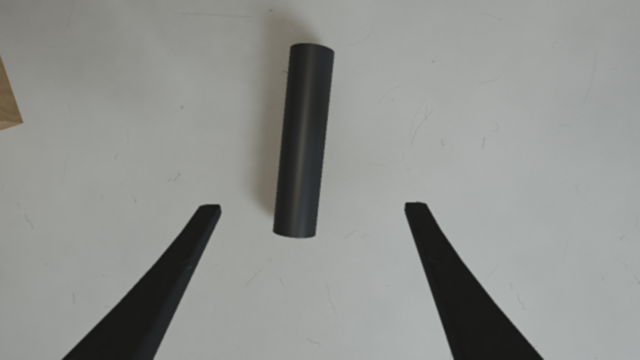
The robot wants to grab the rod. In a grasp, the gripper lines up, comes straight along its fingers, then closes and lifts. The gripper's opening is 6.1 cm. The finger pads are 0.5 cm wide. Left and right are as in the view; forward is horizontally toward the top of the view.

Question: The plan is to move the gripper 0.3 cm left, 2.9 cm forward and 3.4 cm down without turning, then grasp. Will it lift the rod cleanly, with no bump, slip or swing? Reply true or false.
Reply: true
